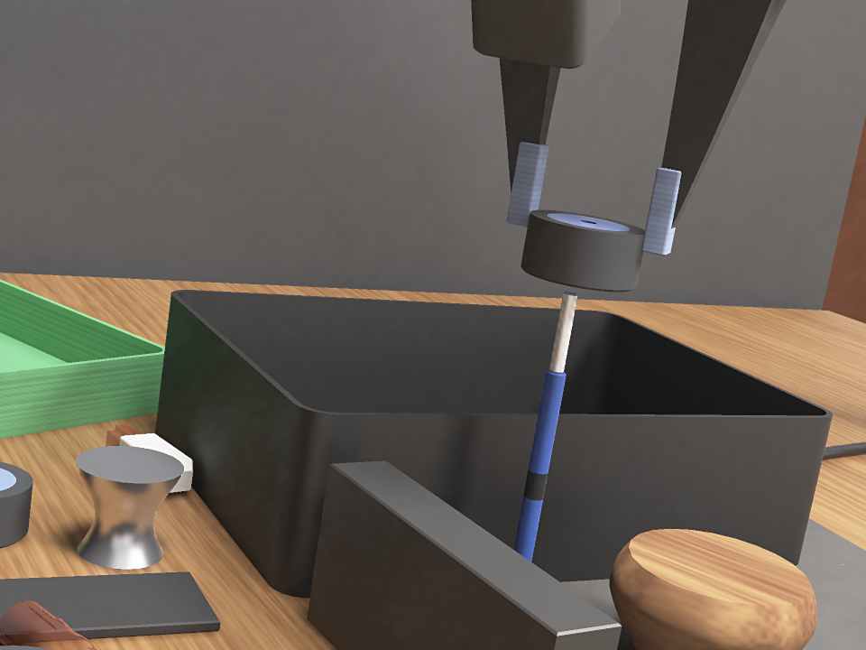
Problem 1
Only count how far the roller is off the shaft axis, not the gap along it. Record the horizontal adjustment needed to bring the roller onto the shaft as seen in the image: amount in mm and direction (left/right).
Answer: 1.5 mm left

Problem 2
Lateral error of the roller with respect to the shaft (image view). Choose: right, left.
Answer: Right

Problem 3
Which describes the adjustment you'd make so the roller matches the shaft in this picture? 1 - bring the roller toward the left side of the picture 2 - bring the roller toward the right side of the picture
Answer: 1
